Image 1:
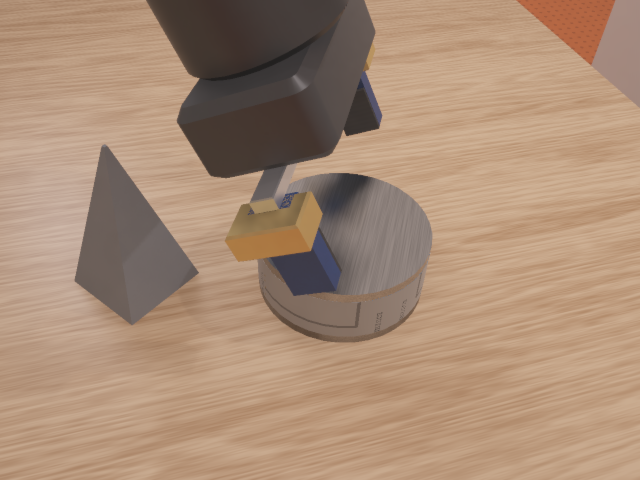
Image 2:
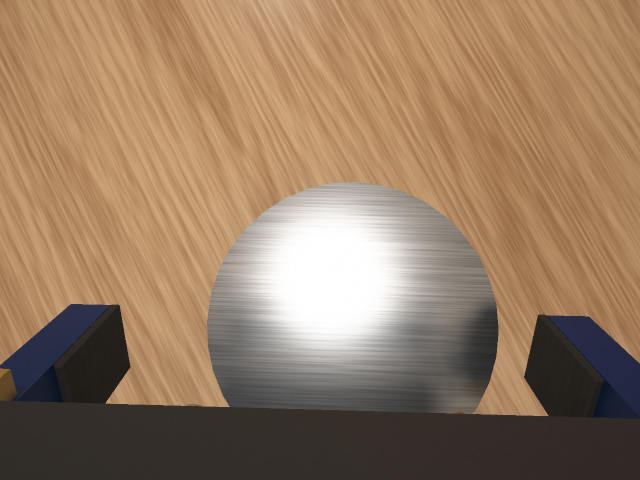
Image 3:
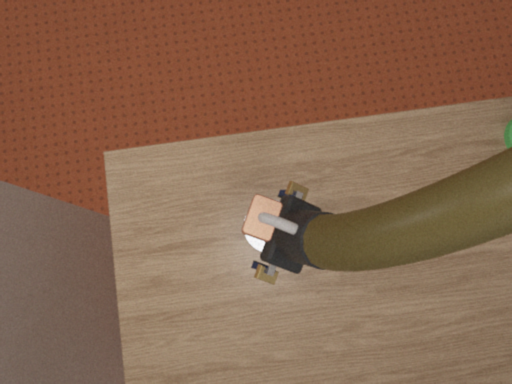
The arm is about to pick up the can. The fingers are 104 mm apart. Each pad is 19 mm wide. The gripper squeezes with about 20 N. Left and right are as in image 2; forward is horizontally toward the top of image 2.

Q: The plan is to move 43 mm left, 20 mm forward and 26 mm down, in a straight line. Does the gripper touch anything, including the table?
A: Yes
